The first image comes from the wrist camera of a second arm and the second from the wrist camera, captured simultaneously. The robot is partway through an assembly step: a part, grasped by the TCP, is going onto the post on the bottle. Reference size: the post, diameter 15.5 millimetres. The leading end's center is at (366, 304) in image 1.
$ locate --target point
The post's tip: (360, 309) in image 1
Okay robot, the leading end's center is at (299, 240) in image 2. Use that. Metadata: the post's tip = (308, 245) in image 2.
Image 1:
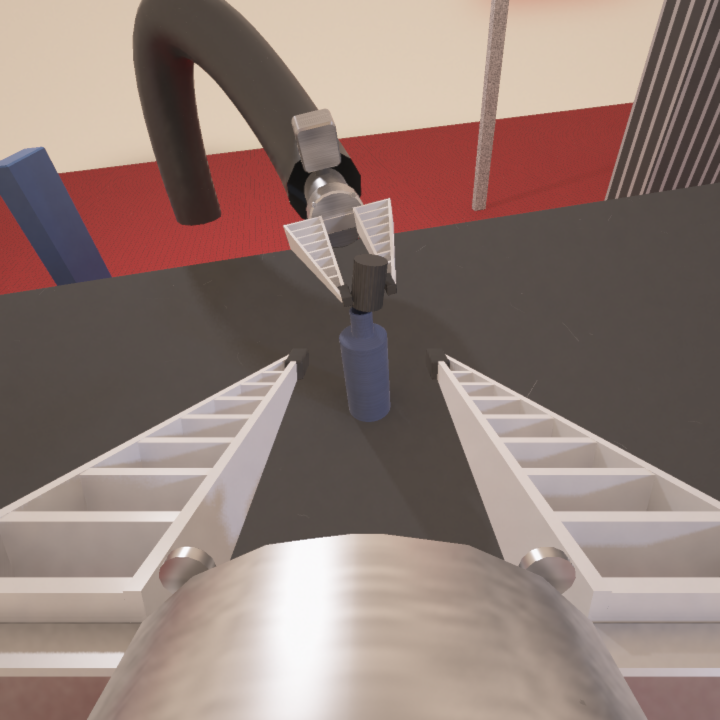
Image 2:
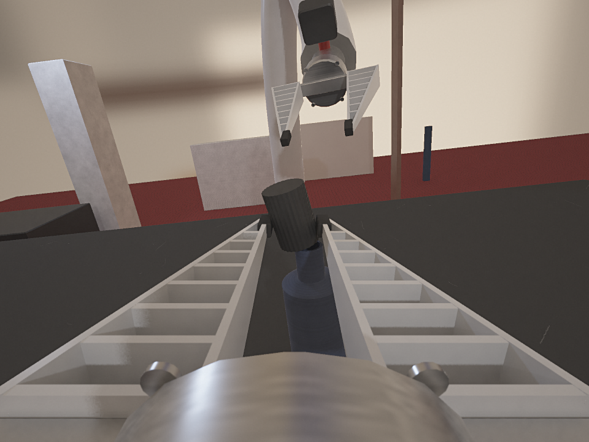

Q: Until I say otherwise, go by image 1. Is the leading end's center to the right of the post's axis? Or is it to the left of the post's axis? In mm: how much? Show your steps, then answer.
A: Leading end at (366, 304), post at (360, 309)
Gap along the axis ≈ 3.3 mm
Pushed straight on, it lands at (366, 308)
Its miss has a component of 6.3 px to the right
Scale that way ≈ 1.47 px/mm
Offset = 6.3 / 1.47 = 4.3 mm
So: right, 4.3 mm
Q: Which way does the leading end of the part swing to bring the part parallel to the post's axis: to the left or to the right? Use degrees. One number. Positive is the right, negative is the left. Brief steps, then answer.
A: Leading end at (366, 304)
30 mm back along its center line: (370, 261)
If it were straight, that would be at (363, 263)
The difference has a component of 7.7 px to the right
At about 1.58 px/mm, that's 7.7 / 1.58 = 4.9 mm
Its top leans asin(4.9 / 30) = 9° that way, so its leading end points to the left
So: 9
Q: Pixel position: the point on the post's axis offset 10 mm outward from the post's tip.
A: (359, 296)
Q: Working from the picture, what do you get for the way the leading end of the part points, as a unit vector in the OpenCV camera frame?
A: [-0.09, 0.83, 0.55]
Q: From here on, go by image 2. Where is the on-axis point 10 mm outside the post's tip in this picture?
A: (306, 228)
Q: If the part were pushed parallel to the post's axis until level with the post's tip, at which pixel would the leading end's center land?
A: (300, 246)
